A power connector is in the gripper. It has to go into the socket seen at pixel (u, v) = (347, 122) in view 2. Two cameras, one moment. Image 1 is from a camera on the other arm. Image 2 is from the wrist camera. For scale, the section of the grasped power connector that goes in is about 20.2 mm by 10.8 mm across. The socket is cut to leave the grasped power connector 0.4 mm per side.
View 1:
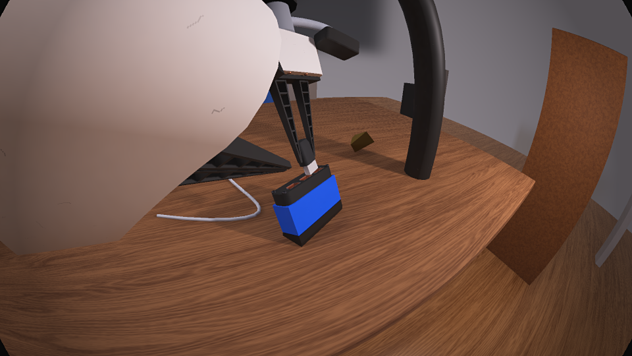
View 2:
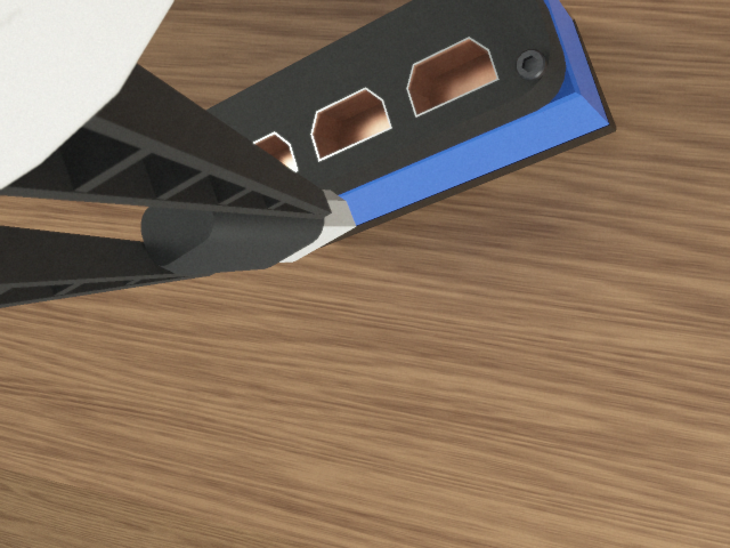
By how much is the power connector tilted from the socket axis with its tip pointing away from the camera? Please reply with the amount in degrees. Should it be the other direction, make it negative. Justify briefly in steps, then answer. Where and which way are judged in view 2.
If it were straight, the power connector would be seen about 30° from end-on
It's seen about 36° from end-on
Its rear end leans 36 - 30 = 6° away from the camera, so its tip points toward the camera
=> -6
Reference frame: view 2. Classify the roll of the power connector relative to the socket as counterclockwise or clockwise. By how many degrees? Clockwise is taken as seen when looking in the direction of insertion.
counterclockwise, 5°
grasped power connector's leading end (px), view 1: [311, 171]
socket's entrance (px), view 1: [305, 177]
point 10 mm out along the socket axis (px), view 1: [303, 171]
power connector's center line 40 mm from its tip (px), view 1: [300, 144]
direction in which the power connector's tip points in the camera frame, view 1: [0.33, 0.87, 0.37]
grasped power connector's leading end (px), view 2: [317, 223]
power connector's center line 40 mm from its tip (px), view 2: [194, 223]
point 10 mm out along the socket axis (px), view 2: [328, 115]
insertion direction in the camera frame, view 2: [0.44, -0.02, 0.90]
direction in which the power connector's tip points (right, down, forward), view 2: [0.54, -0.06, 0.84]
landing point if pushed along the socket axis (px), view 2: [341, 225]
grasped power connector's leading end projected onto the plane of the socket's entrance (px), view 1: [313, 180]
